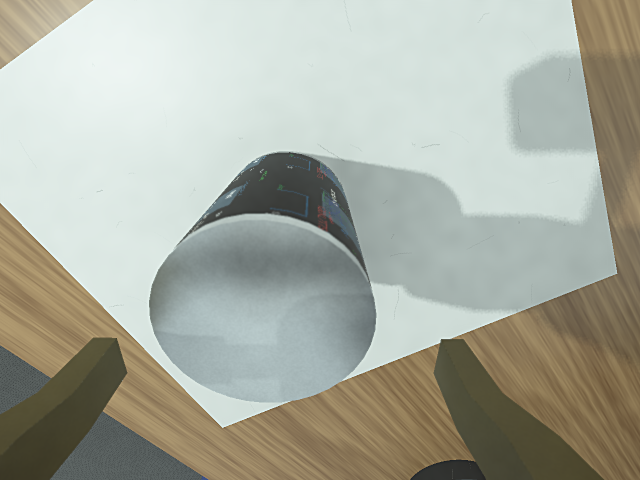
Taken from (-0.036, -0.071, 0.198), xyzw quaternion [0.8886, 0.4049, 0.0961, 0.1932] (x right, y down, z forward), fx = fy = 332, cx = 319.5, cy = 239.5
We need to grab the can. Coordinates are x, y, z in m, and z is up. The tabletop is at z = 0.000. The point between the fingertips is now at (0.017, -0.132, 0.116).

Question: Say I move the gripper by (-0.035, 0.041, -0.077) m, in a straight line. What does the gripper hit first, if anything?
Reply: The can

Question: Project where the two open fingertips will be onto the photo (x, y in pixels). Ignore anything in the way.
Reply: (198, 145) and (417, 148)

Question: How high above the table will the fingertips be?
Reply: 0.039 m

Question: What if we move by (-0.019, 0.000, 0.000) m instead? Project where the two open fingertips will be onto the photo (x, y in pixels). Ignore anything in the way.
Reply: (70, 320) and (404, 322)

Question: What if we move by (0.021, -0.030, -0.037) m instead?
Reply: (164, 355) and (381, 356)

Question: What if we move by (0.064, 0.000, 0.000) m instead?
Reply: (262, 450) and (524, 449)

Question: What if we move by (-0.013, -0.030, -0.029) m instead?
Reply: (88, 323) and (336, 324)
